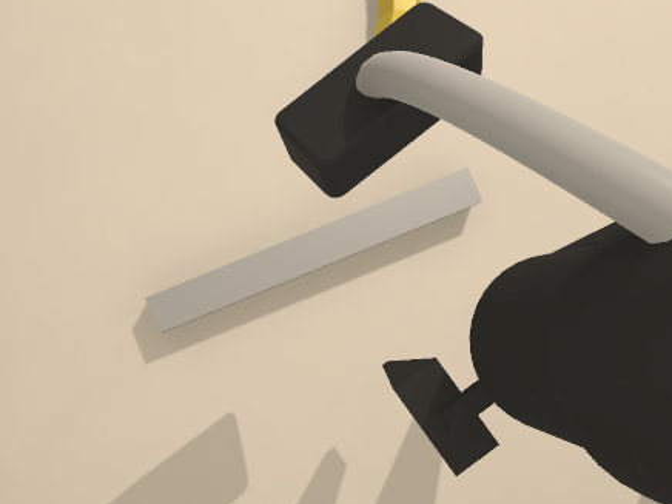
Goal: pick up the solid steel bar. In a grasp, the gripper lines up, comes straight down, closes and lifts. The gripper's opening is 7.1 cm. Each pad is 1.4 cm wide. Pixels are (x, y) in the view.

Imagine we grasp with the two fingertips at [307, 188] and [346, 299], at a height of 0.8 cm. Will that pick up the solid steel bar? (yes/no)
yes
